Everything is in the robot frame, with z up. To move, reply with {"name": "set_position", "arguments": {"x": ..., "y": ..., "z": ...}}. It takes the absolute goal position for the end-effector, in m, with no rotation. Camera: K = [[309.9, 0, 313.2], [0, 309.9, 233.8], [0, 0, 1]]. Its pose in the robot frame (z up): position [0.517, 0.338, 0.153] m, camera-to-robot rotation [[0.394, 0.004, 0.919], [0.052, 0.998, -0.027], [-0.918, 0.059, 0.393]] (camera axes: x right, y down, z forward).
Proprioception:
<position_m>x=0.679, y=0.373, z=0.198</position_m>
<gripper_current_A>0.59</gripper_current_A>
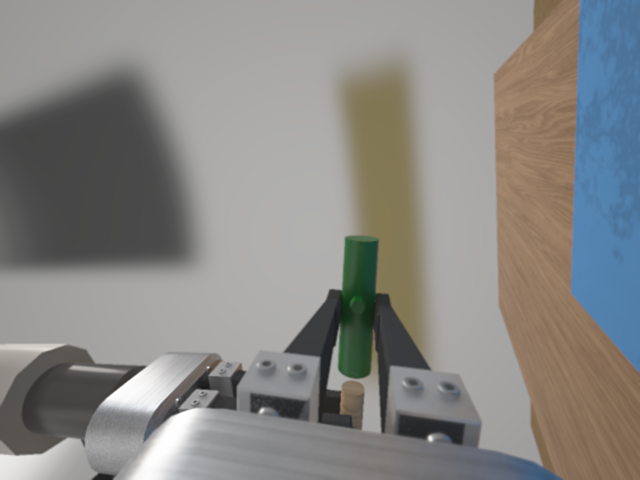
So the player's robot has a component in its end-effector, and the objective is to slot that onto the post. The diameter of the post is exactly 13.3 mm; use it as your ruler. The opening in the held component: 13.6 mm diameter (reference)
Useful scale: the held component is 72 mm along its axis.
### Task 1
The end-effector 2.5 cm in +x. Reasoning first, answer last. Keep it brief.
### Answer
Now at x=0.679, y=0.373, z=0.198
Move by x=0.025, y=0.000, z=0.000
x: 0.679 + 0.025 = 0.704
y: 0.373 + 0.000 = 0.373
z: 0.198 + 0.000 = 0.198
Answer: {"name": "set_position", "arguments": {"x": 0.704, "y": 0.373, "z": 0.198}}
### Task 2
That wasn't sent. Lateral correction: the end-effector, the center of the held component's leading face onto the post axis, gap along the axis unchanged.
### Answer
{"name": "set_position", "arguments": {"x": 0.687, "y": 0.371, "z": 0.200}}
